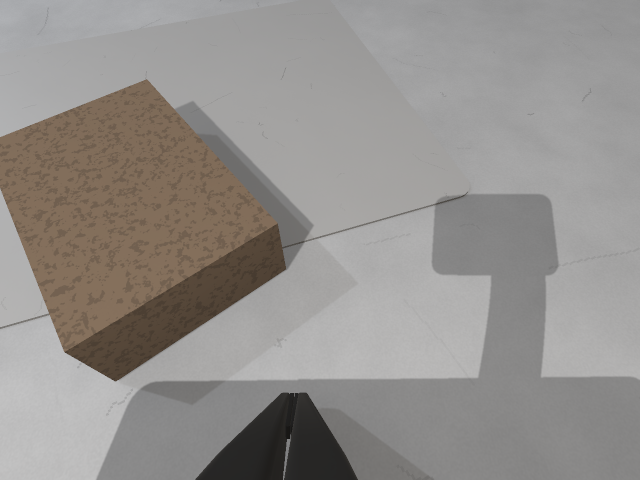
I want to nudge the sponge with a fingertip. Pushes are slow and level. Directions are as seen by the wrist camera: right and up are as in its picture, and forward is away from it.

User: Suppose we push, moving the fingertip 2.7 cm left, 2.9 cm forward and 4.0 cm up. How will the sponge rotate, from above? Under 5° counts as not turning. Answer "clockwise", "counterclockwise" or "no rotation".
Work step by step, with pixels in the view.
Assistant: The push goes from [294, 398] to [226, 257].
In the view, it goes mostly up.
The center of mass is at [133, 206]. Projected to the push's height, it's at [141, 218].
The push's line passes right of the center of mass.
Pushing up, right of the center of mass, turns it counterclockwise.
Answer: counterclockwise
